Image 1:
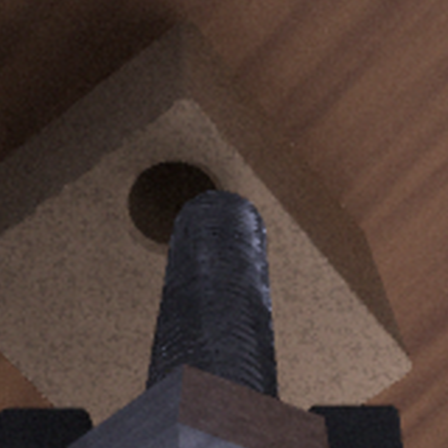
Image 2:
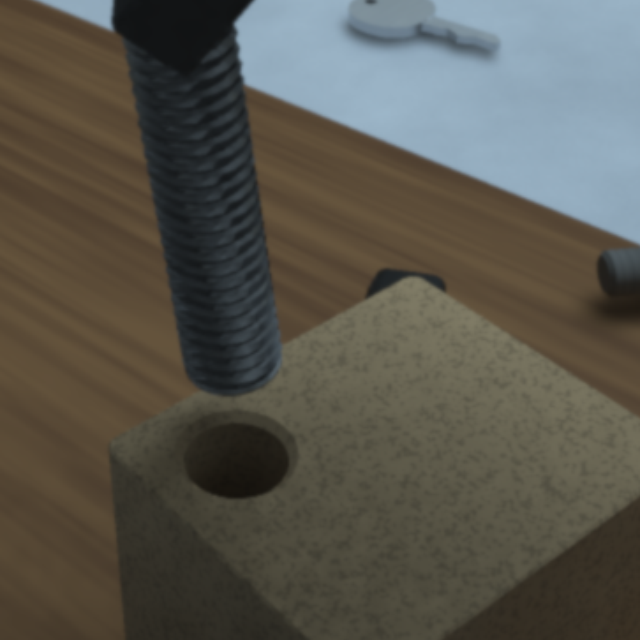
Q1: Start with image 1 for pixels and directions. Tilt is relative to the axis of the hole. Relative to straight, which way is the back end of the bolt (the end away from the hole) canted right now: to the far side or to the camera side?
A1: Camera side

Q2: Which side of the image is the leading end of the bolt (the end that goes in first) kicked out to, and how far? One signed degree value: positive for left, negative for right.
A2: -2°

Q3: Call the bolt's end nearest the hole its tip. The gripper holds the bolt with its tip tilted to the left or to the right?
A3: The tip is tilted to the right.

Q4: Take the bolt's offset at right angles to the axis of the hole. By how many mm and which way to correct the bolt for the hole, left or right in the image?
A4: 8 mm left
